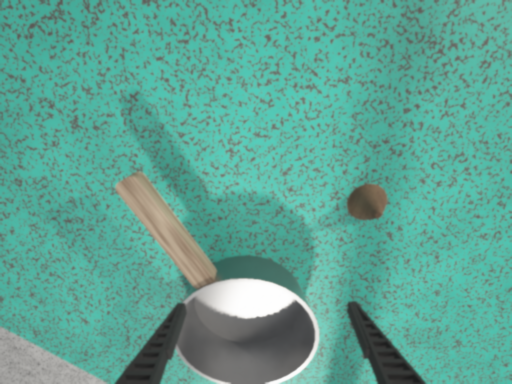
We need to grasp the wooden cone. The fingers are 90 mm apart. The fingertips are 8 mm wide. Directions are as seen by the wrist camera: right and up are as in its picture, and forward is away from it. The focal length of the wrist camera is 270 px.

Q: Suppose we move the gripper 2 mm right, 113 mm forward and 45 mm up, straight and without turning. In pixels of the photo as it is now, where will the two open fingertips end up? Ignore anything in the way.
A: [218, 212] and [310, 211]

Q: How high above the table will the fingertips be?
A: 12 mm

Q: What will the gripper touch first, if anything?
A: Nothing
